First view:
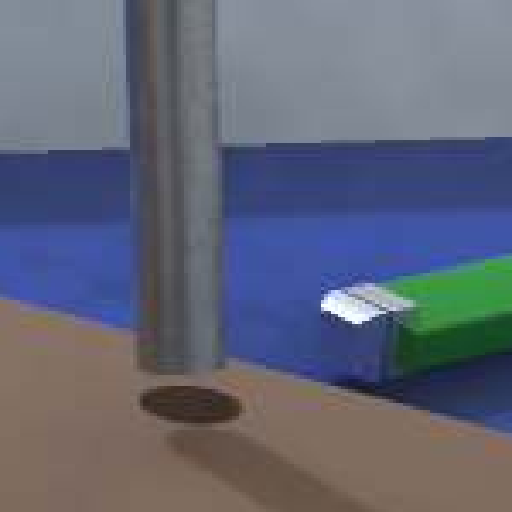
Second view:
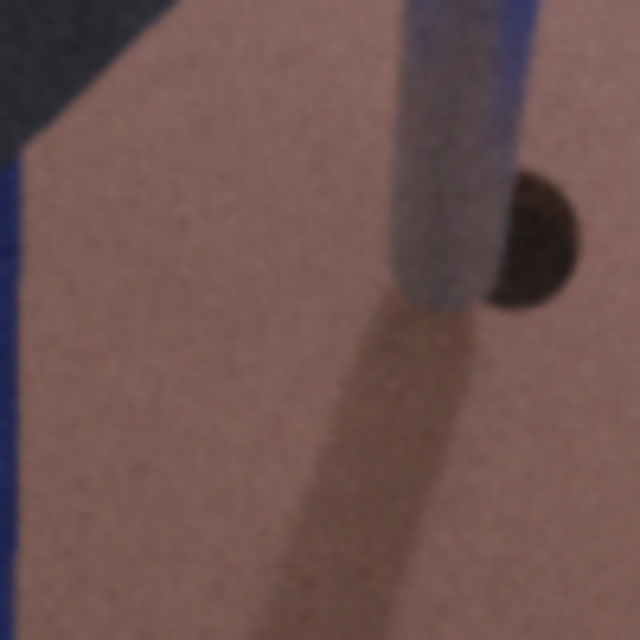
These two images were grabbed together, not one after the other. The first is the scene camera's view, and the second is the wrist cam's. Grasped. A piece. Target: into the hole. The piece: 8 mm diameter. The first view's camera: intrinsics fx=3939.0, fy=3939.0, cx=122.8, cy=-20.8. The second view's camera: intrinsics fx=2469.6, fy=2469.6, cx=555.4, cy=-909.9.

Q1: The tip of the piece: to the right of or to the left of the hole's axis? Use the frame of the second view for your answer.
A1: Left
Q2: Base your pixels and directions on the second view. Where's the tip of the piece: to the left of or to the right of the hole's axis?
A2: Left
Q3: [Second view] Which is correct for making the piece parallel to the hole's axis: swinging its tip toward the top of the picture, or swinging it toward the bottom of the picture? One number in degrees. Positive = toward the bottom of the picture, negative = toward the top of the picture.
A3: -10.2
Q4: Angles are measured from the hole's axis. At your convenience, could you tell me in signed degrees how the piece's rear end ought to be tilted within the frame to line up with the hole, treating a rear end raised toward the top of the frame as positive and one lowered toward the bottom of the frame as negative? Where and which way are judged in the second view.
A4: -10.2°
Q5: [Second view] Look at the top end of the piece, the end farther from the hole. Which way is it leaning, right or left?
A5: Right
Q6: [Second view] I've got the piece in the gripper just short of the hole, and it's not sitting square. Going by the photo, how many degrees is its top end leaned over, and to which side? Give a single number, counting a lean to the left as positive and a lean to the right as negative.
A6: -3.2°
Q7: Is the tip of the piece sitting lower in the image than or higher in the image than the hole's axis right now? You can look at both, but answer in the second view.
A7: Lower
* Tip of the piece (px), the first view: (181, 365)
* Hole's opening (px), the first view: (190, 404)
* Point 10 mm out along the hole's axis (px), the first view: (200, 298)
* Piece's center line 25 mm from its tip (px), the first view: (172, 81)
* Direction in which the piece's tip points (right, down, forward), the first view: [0.03, 0.99, 0.12]
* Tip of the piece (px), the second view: (445, 252)
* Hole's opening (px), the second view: (515, 239)
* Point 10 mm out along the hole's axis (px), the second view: (516, 212)
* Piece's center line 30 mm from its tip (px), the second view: (464, 68)
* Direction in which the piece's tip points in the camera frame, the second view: [-0.07, 0.70, 0.71]
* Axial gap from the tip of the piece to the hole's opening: 5.5 mm
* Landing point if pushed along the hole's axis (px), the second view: (446, 266)
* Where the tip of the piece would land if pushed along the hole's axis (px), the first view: (176, 424)
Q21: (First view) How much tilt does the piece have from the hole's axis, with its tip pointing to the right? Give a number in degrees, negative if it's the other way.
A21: 6.8
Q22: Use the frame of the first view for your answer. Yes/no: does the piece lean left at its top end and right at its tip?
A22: yes
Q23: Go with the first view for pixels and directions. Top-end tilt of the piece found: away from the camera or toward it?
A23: The top end is tilted 8.2° away from the camera.
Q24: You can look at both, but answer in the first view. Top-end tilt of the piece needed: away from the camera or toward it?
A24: The top end needs tilting 8.2° toward the camera.
